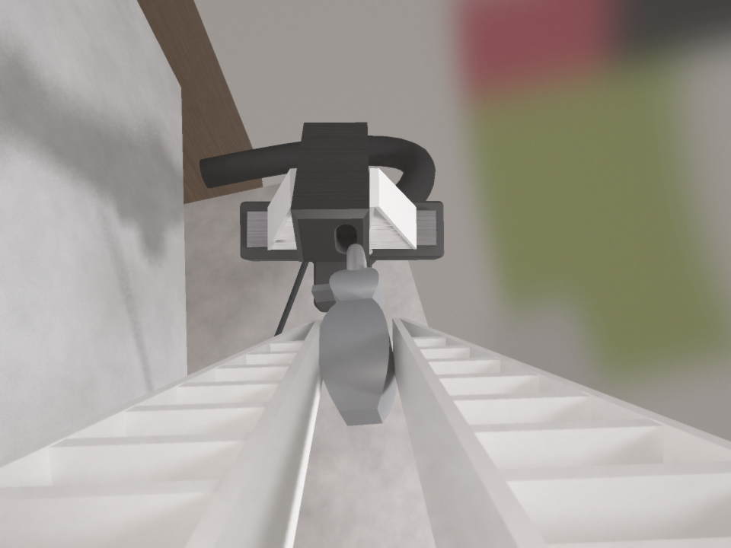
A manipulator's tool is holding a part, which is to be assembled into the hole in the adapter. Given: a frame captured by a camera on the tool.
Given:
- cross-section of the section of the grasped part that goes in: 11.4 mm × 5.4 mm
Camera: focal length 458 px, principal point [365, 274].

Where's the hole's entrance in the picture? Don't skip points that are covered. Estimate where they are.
[346, 239]
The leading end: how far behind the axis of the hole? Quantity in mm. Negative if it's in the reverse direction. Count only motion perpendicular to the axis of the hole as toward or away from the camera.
-5.1
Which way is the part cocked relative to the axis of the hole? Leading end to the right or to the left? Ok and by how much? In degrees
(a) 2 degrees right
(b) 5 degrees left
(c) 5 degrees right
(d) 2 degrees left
d
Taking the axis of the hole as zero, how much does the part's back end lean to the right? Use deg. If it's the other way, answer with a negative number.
2
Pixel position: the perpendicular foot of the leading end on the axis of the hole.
[345, 263]
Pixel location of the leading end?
[356, 253]
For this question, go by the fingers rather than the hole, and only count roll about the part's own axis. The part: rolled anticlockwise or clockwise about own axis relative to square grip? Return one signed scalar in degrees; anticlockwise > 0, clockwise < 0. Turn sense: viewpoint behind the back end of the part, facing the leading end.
8
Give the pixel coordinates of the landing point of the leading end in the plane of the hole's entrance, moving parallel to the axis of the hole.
[356, 228]
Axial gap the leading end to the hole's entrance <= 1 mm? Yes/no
No
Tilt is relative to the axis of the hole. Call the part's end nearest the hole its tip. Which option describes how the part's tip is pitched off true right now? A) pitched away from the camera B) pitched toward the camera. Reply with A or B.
B
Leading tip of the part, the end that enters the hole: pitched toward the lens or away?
Toward the lens
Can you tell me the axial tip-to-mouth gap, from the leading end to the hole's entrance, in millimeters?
11.2
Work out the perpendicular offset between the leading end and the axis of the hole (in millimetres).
6.2
